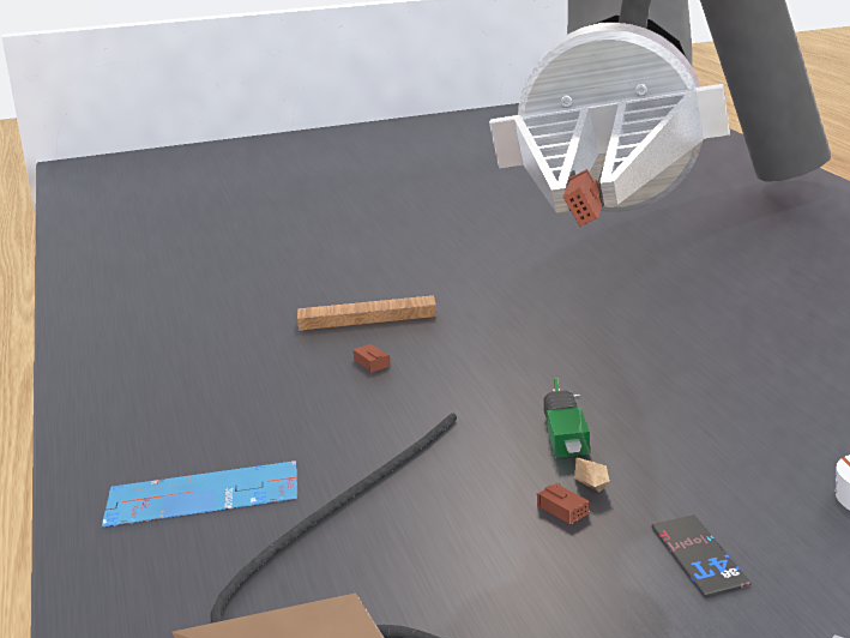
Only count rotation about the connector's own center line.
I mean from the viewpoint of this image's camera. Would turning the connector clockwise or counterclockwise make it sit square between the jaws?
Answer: Clockwise
